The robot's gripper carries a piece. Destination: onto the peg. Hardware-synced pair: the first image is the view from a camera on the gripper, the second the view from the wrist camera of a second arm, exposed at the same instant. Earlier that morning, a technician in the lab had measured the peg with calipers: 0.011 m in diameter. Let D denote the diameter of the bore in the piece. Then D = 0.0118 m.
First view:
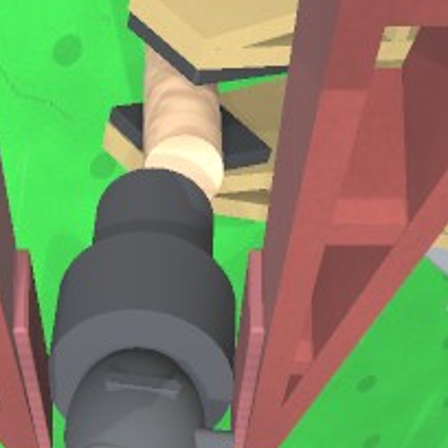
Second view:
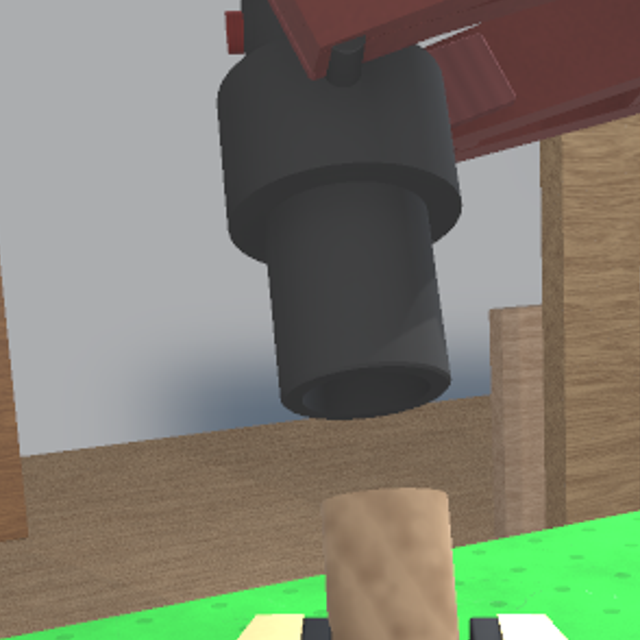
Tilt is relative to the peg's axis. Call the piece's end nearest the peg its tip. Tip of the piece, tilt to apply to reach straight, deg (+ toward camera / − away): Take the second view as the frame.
-3°
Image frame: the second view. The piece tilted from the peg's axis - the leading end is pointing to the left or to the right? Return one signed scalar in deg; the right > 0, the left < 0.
3
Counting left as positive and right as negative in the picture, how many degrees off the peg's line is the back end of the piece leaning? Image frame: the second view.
3°
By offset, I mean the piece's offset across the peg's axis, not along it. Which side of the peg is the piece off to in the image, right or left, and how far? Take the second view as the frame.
Left, 0.9 mm
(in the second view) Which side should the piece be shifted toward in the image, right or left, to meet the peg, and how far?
Right, 0.9 mm
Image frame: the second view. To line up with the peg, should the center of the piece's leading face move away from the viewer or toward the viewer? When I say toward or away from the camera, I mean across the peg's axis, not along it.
Toward
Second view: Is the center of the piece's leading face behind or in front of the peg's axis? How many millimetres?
3.8 mm behind
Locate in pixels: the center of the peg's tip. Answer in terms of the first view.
[183, 173]
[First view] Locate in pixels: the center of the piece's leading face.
[155, 219]
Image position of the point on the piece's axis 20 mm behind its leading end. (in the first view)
[145, 322]
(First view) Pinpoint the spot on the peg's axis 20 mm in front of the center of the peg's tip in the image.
[185, 264]
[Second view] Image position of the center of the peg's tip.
[384, 500]
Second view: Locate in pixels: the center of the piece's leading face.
[366, 394]
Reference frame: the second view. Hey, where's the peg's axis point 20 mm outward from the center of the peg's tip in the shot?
[369, 281]
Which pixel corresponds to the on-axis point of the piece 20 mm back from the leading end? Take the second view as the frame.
[342, 198]
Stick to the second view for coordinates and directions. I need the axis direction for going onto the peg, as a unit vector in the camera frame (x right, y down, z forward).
[0.07, 0.97, -0.23]
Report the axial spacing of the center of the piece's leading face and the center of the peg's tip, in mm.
10.5
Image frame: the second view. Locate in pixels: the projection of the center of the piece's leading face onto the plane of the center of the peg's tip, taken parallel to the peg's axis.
[374, 507]
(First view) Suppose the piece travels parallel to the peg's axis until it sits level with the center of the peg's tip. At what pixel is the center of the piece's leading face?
[155, 173]
